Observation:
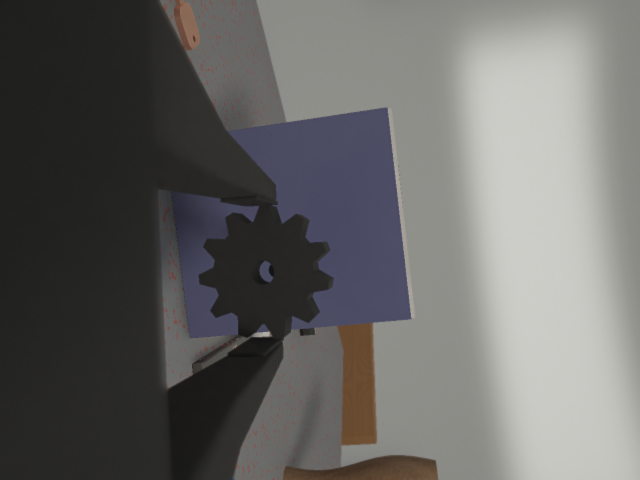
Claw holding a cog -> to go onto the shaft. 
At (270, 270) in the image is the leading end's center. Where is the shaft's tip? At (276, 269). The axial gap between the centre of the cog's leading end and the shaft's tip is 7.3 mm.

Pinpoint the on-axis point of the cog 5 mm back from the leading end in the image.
(266, 271)
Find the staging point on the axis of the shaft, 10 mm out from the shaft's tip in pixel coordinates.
(268, 273)
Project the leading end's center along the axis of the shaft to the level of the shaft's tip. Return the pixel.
(276, 268)
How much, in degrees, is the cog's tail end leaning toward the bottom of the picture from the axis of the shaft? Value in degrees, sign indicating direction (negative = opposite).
-2
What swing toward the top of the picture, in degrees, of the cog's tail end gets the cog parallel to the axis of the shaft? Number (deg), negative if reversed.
-2
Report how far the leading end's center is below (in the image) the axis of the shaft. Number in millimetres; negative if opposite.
-0.5
